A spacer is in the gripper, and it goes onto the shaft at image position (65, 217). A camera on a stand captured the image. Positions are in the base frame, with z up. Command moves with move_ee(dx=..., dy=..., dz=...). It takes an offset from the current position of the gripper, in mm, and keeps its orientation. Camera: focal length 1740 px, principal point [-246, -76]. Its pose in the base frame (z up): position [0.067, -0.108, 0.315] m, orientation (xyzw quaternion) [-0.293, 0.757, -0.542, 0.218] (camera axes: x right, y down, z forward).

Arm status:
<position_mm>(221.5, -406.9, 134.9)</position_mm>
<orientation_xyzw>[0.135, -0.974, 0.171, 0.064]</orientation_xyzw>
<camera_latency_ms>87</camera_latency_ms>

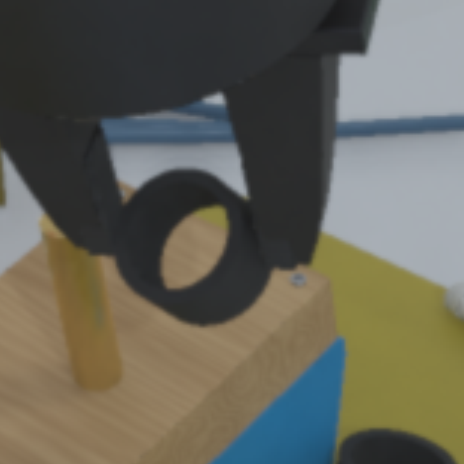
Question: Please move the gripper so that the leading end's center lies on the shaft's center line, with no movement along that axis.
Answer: move_ee(dx=41.7, dy=-5.9, dz=-0.4)
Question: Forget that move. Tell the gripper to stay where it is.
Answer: move_ee(dx=0.0, dy=0.0, dz=0.0)
